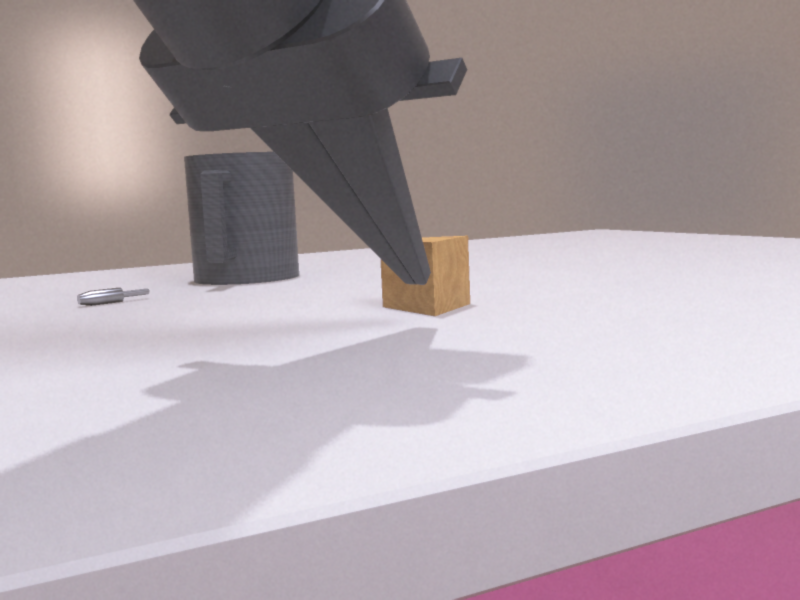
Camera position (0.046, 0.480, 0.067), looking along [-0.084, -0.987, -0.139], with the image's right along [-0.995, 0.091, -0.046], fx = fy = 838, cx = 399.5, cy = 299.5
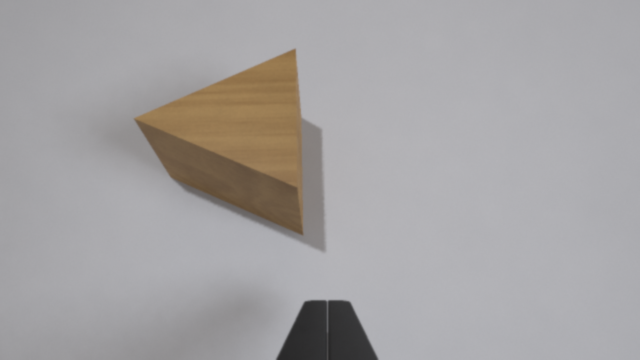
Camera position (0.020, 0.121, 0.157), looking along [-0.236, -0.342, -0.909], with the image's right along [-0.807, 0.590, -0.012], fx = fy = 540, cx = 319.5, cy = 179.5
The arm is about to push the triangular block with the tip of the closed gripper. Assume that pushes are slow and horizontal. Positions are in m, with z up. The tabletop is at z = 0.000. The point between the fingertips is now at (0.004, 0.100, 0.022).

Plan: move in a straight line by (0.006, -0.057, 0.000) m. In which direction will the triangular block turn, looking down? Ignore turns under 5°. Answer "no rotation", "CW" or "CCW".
CW

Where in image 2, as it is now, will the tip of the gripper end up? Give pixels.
(190, 159)
